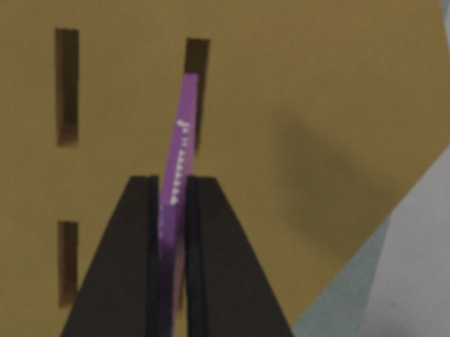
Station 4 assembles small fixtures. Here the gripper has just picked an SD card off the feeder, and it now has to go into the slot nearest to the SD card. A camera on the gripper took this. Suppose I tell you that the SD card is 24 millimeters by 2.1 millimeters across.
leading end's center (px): (188, 138)
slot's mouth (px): (193, 100)
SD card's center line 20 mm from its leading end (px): (175, 218)
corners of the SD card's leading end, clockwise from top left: (184, 73), (197, 74), (191, 198), (179, 197)
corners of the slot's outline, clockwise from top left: (186, 37), (211, 39), (199, 158), (176, 157)
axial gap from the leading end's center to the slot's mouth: 11 mm
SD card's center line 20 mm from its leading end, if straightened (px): (185, 230)
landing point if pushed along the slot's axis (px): (189, 98)

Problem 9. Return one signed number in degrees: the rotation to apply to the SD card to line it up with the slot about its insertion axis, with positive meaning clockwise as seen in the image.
2

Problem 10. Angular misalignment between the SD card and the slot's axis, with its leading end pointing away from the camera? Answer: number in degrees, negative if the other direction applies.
6

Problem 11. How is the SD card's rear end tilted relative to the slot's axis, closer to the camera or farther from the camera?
closer

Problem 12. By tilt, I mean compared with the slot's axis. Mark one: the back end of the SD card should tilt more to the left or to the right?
right

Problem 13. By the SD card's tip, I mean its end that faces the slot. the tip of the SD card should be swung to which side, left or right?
left

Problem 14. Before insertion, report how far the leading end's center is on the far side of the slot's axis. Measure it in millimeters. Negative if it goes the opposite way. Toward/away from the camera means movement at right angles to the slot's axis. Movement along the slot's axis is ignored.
-1

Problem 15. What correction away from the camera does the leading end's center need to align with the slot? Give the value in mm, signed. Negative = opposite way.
1

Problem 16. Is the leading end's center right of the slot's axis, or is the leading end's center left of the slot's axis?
left
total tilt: 7°
